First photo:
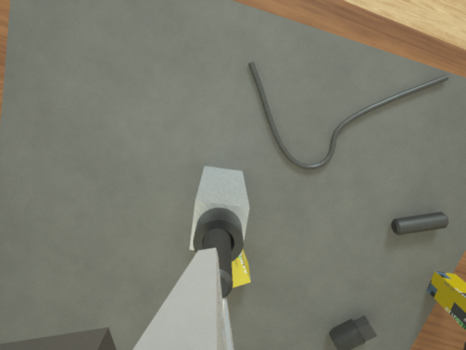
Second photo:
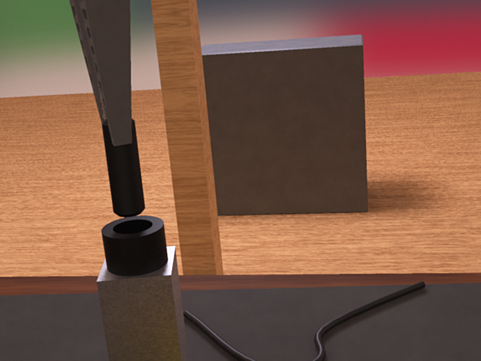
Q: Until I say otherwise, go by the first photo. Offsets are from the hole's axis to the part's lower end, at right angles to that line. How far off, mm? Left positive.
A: 1 mm

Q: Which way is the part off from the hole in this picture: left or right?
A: left

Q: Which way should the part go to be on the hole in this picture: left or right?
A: right

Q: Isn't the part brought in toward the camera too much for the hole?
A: Yes
